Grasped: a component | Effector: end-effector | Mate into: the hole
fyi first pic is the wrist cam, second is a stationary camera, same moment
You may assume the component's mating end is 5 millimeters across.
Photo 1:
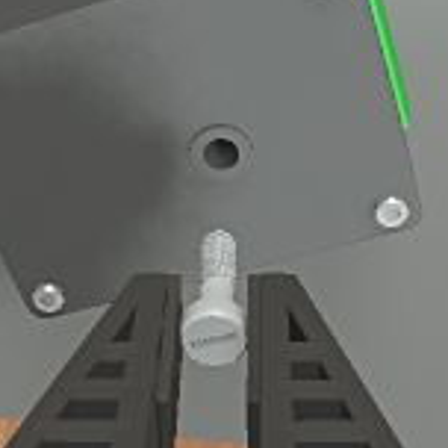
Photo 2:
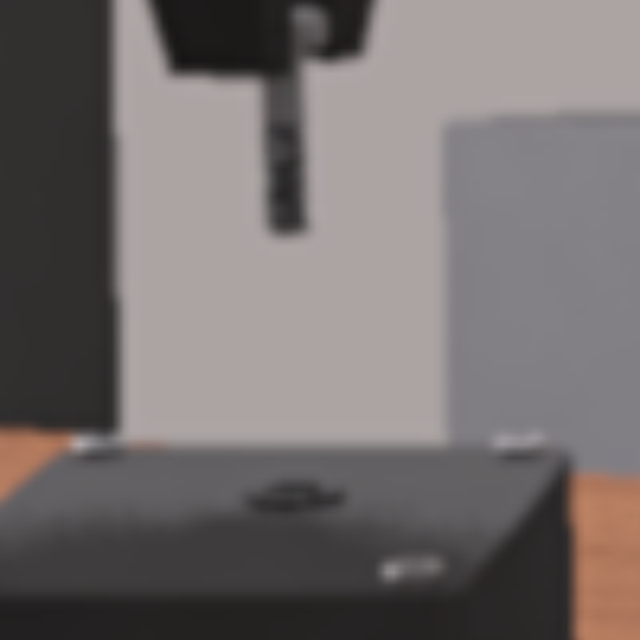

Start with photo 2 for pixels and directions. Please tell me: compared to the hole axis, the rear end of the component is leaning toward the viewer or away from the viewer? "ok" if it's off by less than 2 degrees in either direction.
ok

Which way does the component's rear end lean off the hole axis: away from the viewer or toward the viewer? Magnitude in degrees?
0 degrees

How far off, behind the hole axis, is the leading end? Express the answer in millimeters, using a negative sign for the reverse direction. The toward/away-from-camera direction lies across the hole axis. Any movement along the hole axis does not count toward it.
0.4

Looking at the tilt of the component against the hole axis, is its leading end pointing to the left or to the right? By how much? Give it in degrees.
0 degrees
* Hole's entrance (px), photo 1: (221, 154)
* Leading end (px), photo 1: (218, 243)
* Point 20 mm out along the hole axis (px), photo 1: (217, 215)
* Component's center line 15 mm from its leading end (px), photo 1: (216, 302)
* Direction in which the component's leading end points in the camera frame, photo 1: [0.00, -0.60, 0.80]
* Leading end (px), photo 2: (286, 232)
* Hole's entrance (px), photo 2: (295, 488)
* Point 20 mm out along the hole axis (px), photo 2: (288, 307)
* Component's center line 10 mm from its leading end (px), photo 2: (283, 140)
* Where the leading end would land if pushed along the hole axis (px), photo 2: (296, 487)
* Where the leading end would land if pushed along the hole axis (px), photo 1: (223, 154)
